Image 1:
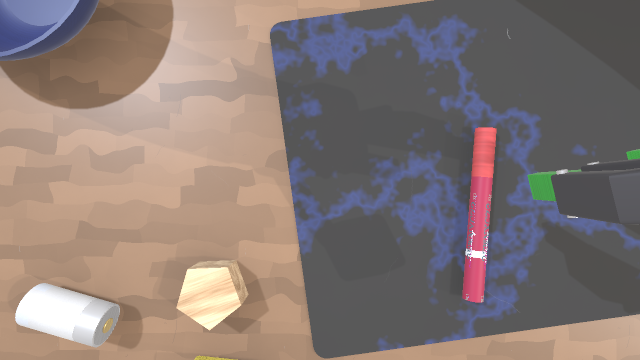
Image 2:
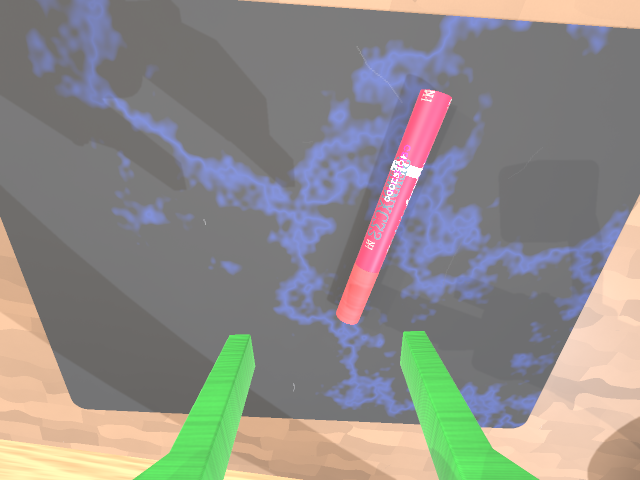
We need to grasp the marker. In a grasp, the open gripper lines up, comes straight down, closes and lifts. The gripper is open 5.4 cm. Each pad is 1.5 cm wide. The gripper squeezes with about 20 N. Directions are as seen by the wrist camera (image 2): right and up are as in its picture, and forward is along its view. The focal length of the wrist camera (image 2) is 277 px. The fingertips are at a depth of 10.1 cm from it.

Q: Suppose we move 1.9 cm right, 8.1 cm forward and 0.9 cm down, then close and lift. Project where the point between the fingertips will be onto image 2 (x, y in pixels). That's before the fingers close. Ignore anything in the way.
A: [352, 314]

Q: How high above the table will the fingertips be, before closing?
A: 1.3 cm

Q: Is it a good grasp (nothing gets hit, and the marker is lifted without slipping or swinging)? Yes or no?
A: No

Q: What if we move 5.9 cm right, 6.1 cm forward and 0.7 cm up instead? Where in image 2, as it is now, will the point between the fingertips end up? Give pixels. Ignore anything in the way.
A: [426, 296]

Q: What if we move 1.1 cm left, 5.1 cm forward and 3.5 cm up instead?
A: [304, 249]
